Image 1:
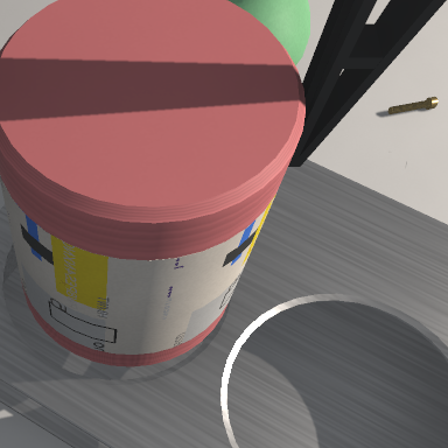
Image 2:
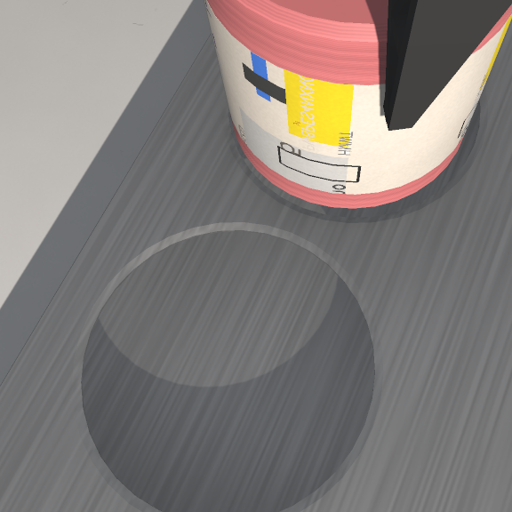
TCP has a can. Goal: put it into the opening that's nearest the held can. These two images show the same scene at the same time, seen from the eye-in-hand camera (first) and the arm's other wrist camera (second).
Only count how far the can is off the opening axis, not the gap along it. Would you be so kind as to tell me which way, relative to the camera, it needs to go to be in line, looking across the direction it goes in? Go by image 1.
Away from the camera
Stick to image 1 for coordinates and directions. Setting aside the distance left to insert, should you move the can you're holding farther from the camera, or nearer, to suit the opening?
Farther
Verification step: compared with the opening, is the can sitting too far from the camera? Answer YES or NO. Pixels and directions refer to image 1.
NO
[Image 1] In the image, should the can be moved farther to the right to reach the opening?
No
